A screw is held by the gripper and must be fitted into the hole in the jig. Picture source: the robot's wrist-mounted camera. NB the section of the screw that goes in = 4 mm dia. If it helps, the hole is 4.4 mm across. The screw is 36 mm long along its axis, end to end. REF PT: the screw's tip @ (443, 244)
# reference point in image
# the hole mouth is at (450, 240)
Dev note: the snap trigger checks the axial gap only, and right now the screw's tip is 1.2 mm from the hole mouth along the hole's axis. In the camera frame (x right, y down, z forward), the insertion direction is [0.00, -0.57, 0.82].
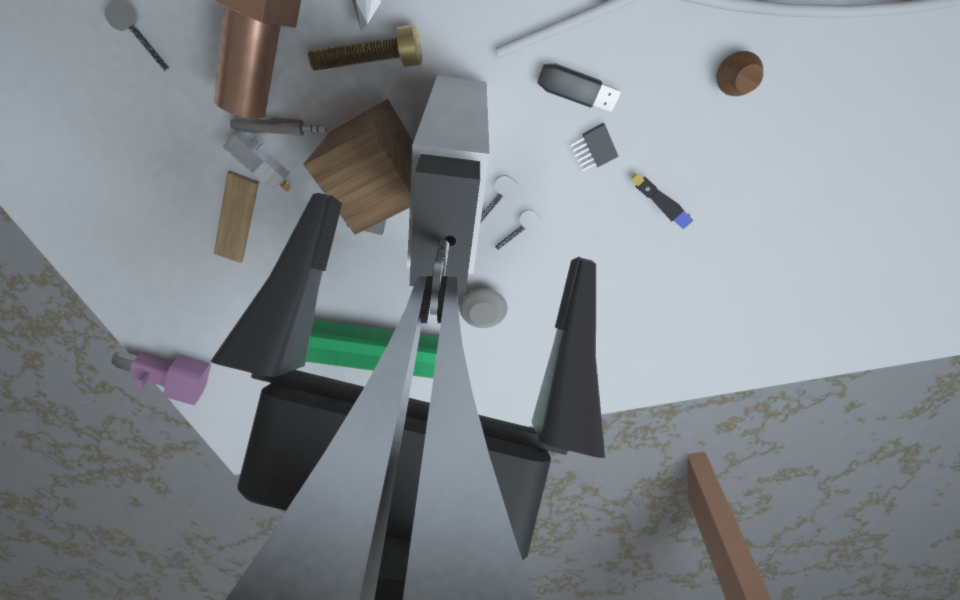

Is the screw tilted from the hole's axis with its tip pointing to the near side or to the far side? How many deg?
Far side, 2 degrees

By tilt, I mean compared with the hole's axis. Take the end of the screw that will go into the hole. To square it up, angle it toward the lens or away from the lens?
Toward the lens

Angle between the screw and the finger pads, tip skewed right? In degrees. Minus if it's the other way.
0

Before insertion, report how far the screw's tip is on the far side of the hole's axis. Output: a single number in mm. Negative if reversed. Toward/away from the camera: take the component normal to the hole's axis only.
1

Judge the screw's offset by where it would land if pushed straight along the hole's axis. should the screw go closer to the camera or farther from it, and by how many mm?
closer to the camera, 1 mm

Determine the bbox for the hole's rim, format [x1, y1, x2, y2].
[444, 235, 456, 246]

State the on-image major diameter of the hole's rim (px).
12 px

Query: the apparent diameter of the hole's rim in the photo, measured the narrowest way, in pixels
11 px

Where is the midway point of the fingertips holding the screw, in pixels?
(437, 280)

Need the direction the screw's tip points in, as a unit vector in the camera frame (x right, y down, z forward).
[0.01, -0.55, 0.84]

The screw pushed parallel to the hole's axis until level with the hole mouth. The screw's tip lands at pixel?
(443, 242)

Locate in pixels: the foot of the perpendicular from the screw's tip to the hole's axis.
(450, 242)
